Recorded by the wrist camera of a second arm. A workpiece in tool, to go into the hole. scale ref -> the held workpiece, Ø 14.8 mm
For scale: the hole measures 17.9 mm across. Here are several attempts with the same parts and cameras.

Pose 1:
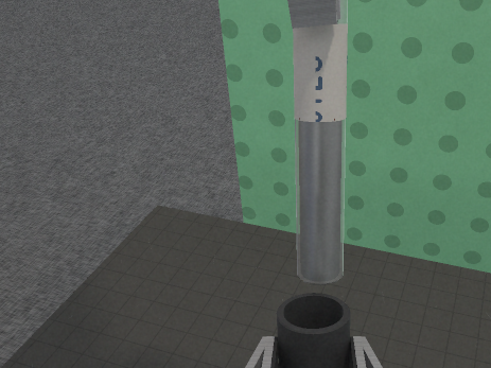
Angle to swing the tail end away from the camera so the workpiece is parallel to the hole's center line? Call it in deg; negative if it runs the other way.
-3
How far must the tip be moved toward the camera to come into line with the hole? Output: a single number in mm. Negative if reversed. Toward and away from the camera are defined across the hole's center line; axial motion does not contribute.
15.9
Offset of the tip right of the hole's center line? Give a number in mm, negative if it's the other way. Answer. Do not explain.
2.2

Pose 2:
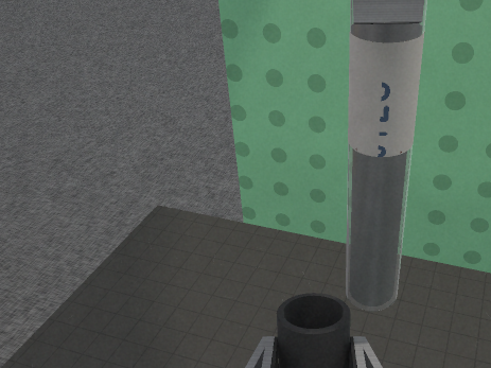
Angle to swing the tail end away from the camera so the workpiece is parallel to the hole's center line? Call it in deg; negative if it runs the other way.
15
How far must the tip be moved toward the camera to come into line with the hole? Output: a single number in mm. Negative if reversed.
-1.0
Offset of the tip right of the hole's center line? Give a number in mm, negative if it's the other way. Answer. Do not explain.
16.8
